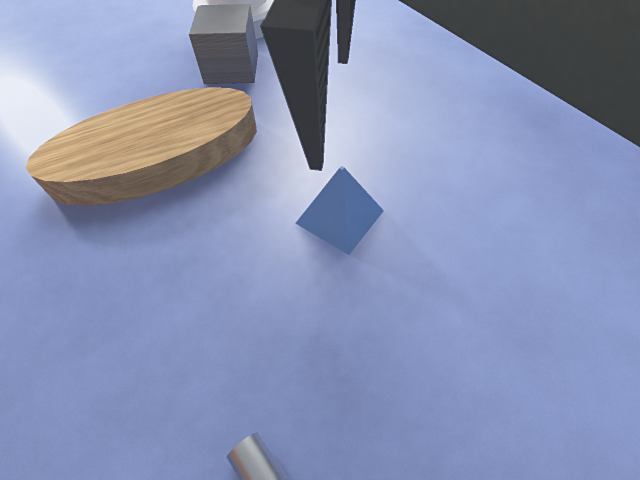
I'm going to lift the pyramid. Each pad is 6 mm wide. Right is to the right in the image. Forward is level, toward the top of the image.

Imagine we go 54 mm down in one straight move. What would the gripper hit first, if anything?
Nothing
